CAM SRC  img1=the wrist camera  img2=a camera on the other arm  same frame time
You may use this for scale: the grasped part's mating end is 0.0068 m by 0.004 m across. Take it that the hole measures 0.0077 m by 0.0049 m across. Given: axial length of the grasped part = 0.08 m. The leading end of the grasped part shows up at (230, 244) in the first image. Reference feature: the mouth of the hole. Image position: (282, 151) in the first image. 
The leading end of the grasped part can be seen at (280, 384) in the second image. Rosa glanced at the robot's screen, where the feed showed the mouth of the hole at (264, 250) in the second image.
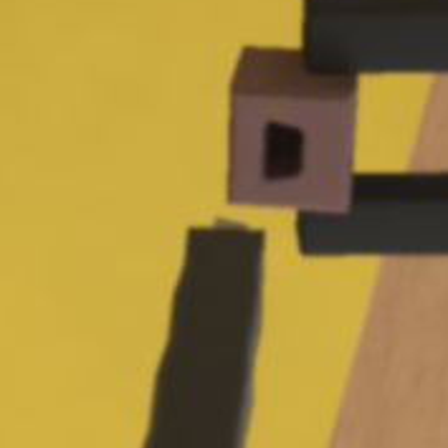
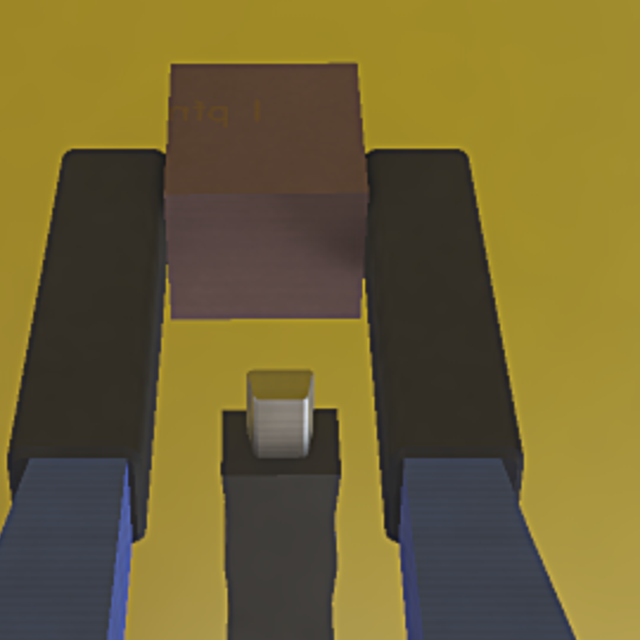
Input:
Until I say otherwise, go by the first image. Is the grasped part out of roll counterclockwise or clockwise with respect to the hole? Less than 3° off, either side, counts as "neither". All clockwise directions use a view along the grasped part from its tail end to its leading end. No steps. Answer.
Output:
neither

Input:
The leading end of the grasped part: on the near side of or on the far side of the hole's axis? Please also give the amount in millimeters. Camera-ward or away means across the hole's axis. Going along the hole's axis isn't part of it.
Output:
Far side, 2 mm

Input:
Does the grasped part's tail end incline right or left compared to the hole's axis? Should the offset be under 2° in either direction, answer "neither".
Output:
Right

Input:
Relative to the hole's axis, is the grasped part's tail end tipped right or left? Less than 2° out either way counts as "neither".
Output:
Right
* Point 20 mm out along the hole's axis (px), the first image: (266, 218)
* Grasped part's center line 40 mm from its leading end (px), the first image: (200, 432)
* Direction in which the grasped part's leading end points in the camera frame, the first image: [0.13, -0.48, 0.87]
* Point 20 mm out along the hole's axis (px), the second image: (263, 390)
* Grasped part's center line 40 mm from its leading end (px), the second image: (280, 614)
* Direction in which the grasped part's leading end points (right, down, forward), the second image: [0.00, -0.80, -0.59]
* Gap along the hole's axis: 24 mm
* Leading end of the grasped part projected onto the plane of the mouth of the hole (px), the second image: (282, 220)
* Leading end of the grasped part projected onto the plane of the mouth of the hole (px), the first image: (252, 163)
